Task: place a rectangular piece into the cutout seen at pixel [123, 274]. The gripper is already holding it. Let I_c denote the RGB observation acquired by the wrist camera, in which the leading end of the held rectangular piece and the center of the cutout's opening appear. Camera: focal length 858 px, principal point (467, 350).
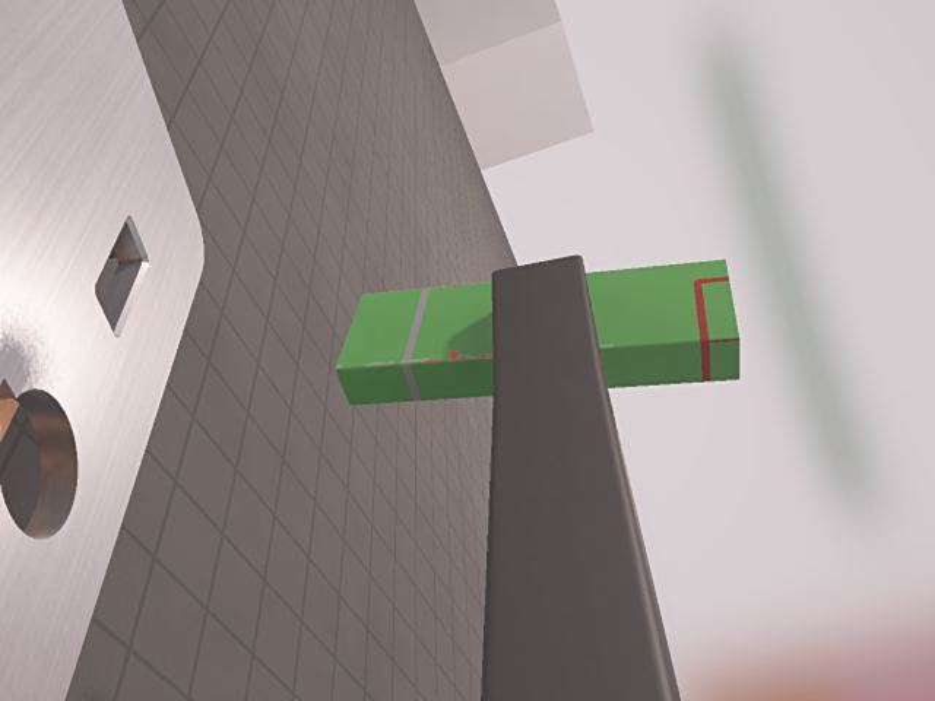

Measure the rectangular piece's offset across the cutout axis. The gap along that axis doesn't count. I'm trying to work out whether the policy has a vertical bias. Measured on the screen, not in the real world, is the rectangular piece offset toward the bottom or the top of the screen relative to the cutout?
Bottom

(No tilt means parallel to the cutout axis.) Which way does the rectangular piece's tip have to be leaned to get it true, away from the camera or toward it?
Toward

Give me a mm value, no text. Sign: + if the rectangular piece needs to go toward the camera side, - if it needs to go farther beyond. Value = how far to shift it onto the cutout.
3.8
